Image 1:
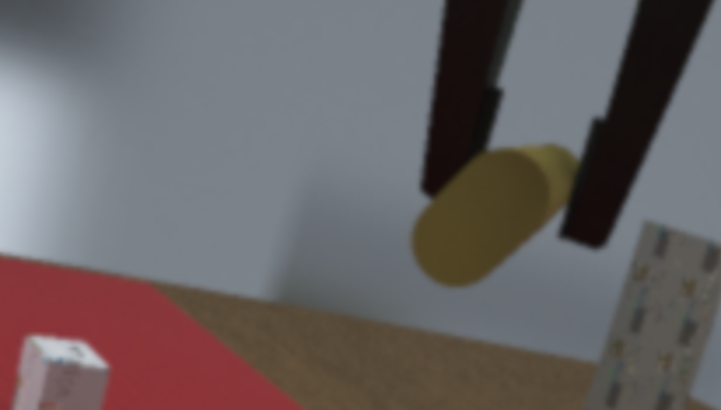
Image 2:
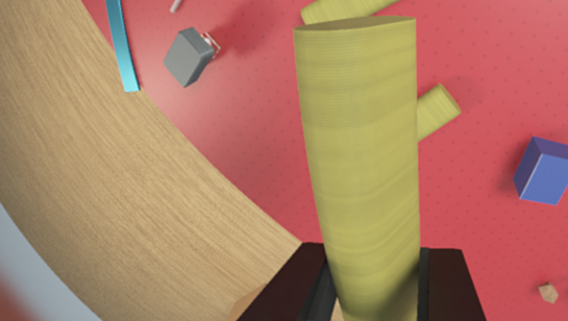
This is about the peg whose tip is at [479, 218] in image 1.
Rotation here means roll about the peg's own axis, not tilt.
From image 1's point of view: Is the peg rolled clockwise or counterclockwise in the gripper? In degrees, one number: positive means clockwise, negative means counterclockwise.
28
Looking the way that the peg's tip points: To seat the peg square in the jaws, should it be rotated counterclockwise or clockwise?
Clockwise
